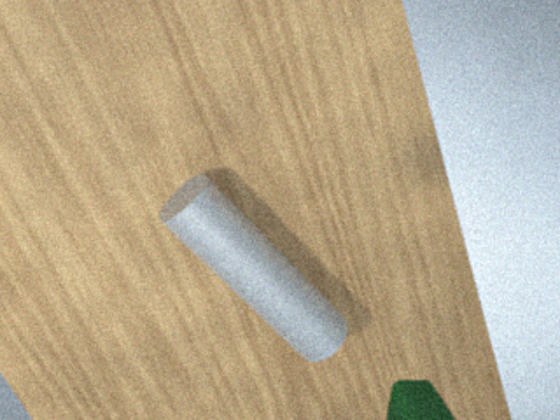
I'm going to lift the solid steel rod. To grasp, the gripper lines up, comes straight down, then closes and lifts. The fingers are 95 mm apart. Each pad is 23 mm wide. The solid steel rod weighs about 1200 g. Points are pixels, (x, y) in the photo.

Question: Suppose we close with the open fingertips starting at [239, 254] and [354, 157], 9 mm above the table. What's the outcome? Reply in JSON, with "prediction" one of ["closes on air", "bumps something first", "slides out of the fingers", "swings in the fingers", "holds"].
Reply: {"prediction": "bumps something first"}
